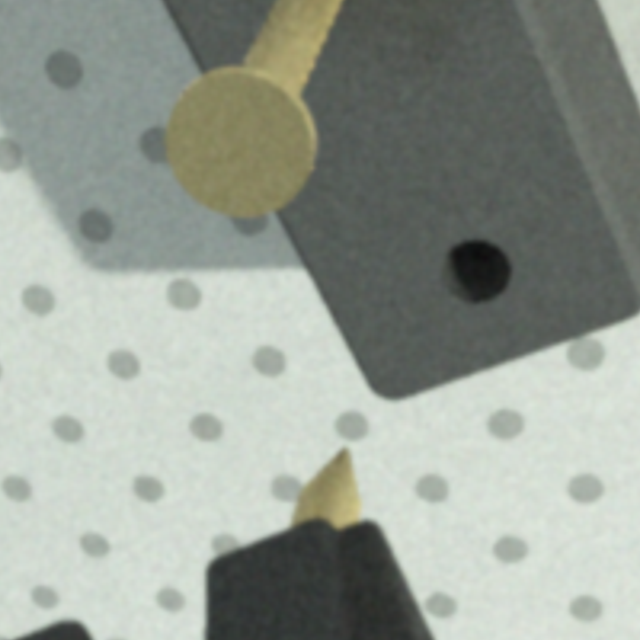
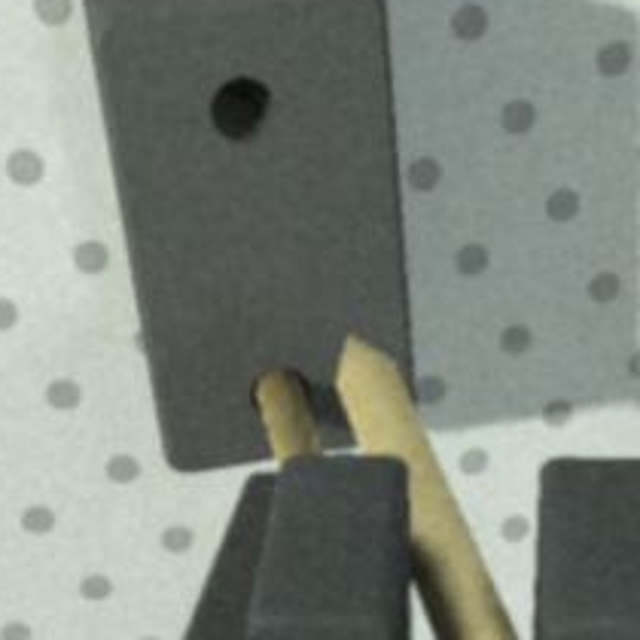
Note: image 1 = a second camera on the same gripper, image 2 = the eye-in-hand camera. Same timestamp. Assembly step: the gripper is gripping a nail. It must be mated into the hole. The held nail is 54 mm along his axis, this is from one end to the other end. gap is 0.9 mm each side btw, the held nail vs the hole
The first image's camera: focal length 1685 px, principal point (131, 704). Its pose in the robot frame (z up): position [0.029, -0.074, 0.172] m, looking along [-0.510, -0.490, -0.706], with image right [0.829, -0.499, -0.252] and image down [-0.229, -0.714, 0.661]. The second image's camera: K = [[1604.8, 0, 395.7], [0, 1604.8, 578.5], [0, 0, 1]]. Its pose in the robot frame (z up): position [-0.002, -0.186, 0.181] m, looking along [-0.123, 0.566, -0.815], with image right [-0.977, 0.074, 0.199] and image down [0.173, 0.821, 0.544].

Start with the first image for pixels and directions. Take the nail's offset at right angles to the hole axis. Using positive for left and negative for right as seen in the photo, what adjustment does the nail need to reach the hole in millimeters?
-7 mm
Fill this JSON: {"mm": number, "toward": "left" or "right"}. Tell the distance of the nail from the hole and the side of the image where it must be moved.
{"mm": 7, "toward": "right"}
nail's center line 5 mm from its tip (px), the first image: (334, 489)
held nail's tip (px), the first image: (345, 450)
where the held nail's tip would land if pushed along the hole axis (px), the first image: (413, 218)
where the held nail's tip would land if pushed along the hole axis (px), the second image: (283, 177)
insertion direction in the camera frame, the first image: [0.25, -0.66, 0.71]
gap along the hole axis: 38 mm
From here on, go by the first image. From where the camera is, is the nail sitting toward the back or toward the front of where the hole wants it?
front
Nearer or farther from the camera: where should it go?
farther
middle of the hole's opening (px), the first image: (475, 271)
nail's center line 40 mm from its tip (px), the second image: (472, 629)
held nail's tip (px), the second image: (351, 340)
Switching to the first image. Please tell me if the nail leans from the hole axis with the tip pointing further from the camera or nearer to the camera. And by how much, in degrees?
0 degrees
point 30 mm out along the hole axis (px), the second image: (289, 225)
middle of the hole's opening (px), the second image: (243, 110)
